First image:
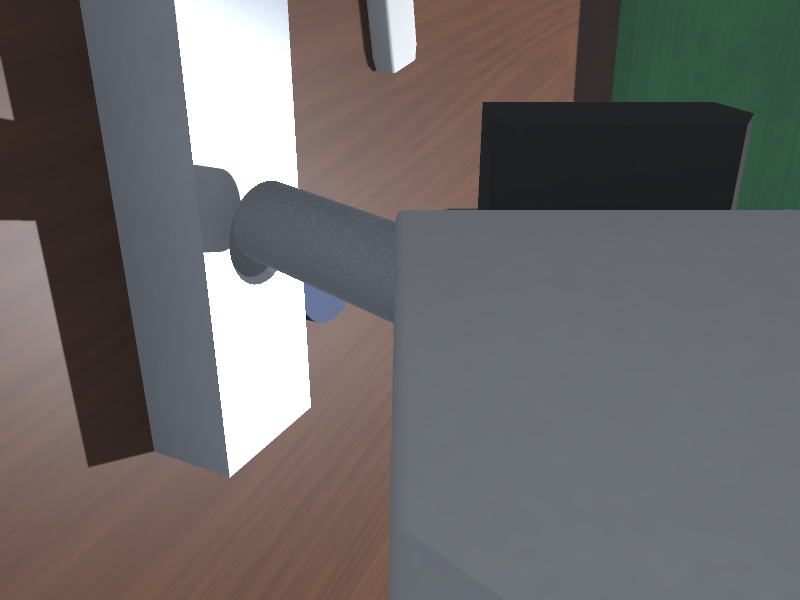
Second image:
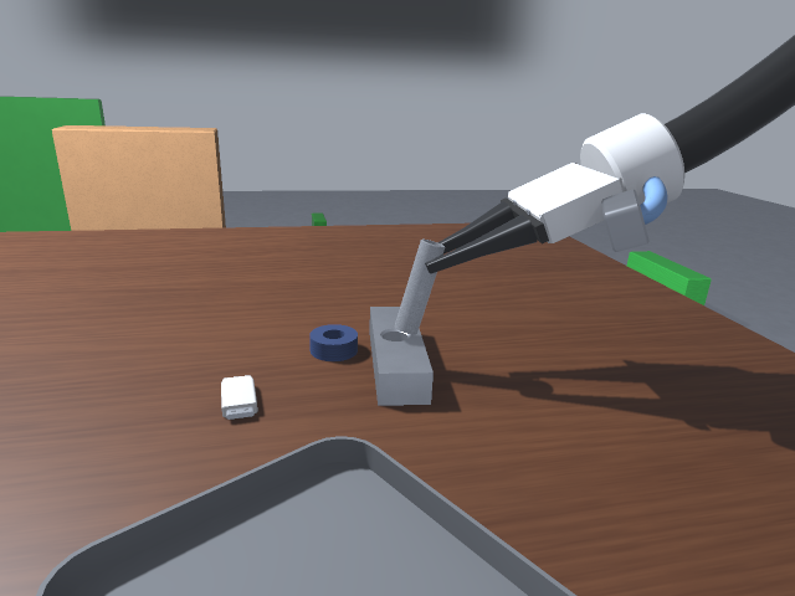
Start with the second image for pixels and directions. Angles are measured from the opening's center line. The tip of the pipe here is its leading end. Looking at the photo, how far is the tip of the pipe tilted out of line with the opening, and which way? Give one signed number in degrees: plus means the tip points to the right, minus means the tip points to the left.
-14°

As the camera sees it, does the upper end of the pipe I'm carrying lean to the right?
Yes

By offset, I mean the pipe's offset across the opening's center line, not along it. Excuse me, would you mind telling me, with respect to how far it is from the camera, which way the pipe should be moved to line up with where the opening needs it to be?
Farther from the camera

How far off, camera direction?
6.4 mm too close to the camera.

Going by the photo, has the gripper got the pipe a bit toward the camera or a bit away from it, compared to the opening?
A bit toward the camera, 6.4 mm.

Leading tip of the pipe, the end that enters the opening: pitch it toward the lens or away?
Away

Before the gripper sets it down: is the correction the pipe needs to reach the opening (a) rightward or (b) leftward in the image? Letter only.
b
